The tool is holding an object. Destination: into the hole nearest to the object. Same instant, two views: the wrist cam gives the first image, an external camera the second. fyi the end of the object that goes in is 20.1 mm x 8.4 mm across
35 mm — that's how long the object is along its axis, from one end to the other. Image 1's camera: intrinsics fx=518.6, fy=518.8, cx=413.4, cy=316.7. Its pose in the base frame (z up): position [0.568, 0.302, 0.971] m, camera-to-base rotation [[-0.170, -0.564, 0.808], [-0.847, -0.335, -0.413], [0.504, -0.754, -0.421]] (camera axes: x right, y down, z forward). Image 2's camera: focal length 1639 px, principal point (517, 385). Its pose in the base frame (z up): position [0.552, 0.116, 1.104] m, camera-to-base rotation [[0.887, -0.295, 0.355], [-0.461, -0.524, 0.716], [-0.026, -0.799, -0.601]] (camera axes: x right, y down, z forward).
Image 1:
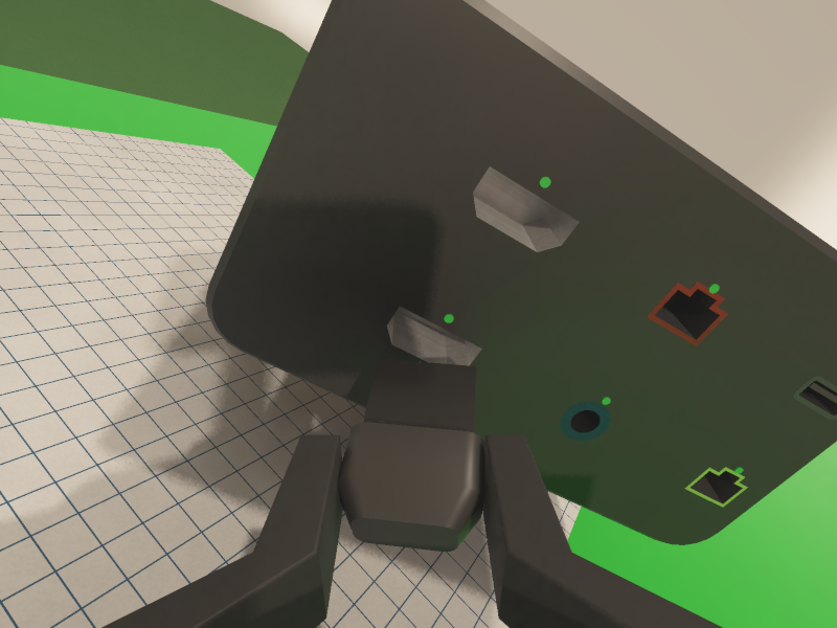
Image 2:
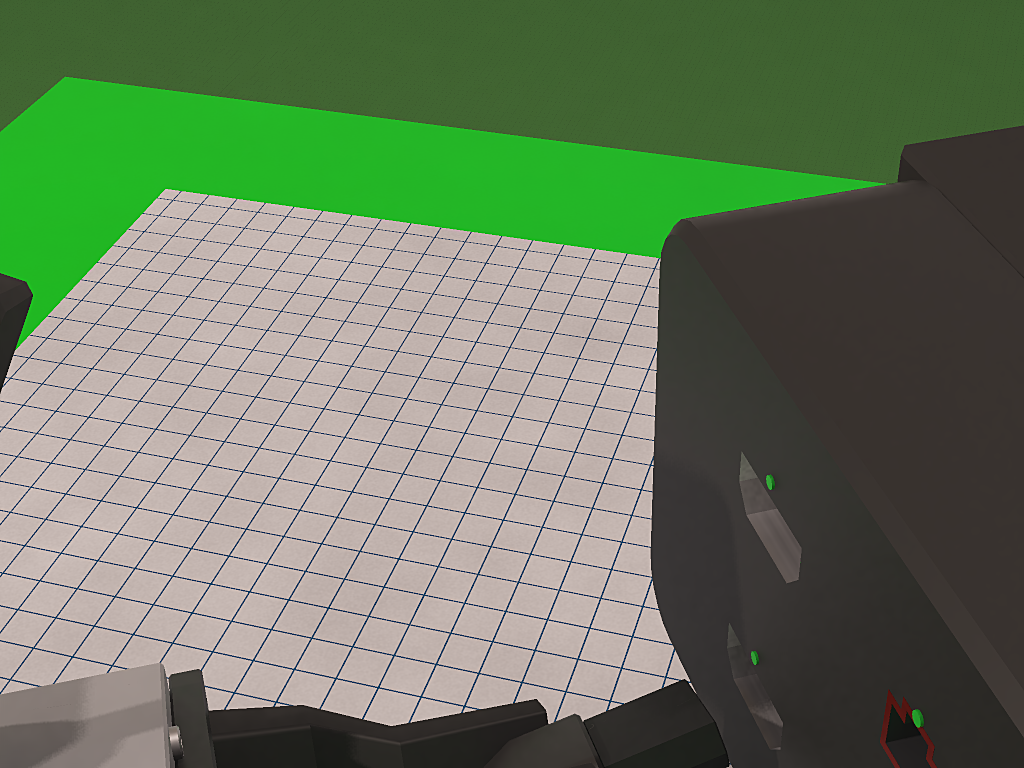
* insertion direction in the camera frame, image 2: [0.96, -0.18, 0.20]
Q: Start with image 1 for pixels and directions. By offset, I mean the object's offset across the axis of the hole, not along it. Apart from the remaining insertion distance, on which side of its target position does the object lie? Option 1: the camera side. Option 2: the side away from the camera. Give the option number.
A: 2
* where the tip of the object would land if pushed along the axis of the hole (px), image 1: (426, 357)
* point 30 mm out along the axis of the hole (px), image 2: (559, 737)
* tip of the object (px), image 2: (709, 724)
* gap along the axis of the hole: 7.1 mm
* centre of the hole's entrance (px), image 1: (430, 343)
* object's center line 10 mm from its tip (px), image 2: (647, 749)
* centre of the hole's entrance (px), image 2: (753, 692)
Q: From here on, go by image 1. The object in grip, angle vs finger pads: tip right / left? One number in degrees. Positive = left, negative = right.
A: -7
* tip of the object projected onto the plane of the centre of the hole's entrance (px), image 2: (754, 713)
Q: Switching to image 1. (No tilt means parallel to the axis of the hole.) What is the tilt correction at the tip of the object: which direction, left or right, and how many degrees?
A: Left, 7°
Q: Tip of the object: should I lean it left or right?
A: Left.
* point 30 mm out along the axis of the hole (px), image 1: (434, 437)
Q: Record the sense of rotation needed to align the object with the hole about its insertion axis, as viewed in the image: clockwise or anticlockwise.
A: clockwise
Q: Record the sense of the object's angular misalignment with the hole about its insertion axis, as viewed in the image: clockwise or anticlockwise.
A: anticlockwise
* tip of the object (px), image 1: (427, 375)
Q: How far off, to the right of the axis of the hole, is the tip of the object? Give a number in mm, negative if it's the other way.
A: -1.0
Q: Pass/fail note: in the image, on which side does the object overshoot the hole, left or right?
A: Left
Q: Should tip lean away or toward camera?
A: away
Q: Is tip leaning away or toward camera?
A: toward
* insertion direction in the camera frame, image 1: [0.01, -0.48, 0.88]
